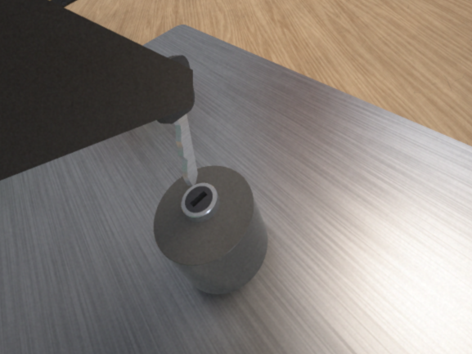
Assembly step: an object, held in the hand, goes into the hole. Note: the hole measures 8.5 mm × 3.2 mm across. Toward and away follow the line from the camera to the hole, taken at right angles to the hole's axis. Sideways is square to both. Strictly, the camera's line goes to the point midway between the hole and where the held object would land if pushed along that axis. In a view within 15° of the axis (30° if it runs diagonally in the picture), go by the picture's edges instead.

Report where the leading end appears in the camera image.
(191, 184)
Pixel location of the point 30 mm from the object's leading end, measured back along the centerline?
(179, 119)
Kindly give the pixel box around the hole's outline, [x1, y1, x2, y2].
[189, 190, 207, 207]
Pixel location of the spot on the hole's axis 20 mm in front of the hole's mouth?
(183, 174)
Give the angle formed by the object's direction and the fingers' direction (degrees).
71°
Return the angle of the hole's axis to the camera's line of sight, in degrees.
37°
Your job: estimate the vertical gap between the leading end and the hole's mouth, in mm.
17.0 mm
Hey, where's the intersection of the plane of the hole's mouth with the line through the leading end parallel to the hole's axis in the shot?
(204, 204)
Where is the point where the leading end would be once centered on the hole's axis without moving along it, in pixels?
(186, 178)
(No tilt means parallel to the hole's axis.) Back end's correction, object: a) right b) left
b
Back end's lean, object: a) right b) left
a
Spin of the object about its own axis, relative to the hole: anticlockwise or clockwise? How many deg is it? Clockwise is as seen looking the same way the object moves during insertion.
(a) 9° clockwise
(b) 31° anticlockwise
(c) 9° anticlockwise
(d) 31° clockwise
b
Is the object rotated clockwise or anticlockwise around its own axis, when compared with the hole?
anticlockwise
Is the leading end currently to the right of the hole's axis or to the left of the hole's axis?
right
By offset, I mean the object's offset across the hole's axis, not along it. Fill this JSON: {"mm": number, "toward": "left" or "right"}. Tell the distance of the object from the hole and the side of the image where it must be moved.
{"mm": 0.8, "toward": "left"}
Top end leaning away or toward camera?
away
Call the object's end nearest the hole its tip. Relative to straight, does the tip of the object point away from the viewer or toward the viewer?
toward
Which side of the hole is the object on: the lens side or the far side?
the lens side
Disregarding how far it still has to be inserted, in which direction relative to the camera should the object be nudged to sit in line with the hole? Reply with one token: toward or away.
away
